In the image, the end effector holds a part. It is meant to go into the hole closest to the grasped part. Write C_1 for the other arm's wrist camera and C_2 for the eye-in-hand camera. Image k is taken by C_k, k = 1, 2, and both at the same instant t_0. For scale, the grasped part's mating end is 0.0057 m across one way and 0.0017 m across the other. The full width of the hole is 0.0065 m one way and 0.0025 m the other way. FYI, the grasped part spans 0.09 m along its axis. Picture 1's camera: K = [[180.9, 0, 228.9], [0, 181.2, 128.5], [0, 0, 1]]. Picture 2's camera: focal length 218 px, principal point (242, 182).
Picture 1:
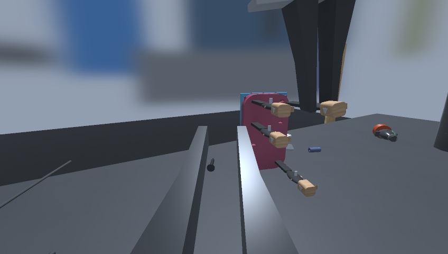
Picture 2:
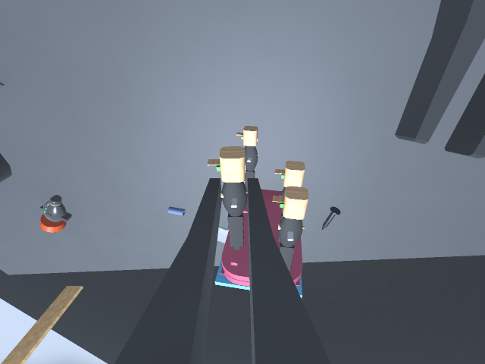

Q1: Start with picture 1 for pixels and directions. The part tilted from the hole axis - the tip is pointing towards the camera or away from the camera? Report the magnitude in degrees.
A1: away, 0.6°
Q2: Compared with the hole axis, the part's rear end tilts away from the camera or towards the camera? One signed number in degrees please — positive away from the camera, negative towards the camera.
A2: -0.6
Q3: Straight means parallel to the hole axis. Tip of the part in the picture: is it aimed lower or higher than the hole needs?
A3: lower
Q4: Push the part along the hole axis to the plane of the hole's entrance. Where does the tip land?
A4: (280, 101)
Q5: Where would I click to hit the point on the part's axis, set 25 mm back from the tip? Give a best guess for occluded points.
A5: (297, 104)
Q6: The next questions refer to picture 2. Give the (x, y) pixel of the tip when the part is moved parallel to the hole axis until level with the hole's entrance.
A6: (237, 263)
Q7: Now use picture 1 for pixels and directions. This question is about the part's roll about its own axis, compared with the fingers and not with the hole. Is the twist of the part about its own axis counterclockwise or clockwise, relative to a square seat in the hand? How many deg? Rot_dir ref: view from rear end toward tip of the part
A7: Unclear from this view: probably between 12.0° clockwise and 27.0° counterclockwise. I'd look again from closer, or from another side.
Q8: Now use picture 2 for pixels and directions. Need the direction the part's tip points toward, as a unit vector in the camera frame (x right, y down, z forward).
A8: [0.01, 0.78, 0.62]
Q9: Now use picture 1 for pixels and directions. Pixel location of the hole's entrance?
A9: (282, 100)
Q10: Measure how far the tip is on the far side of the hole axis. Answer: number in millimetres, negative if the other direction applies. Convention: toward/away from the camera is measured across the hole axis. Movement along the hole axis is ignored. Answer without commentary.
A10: -3.0
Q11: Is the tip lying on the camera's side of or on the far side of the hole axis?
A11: camera's side
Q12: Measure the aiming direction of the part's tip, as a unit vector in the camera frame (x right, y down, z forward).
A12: [-0.21, -0.21, 0.96]
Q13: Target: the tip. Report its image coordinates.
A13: (287, 102)
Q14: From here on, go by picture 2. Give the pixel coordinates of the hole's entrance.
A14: (233, 264)
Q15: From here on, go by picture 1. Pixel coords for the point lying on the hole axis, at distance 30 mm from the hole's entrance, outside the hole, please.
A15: (293, 103)
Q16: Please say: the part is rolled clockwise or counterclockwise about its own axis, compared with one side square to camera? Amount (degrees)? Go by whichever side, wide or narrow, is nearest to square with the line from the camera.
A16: Hard to tell from this view: somewhere between 41.0° clockwise and 26.0° counterclockwise. A closer look or another angle would help.
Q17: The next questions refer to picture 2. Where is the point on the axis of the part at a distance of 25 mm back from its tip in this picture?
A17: (236, 229)
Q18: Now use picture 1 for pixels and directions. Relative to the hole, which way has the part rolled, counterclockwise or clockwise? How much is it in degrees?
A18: Unclear from this view: somewhere between 3.0° counterclockwise and 42.0° counterclockwise. A closer look or another angle would help.
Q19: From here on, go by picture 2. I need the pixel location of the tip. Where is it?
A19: (237, 249)
